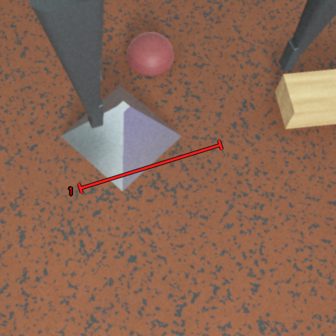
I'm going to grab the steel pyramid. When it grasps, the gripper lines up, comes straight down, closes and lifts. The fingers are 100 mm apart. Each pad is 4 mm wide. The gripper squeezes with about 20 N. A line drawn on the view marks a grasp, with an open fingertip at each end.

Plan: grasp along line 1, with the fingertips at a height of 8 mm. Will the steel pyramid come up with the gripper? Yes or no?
No
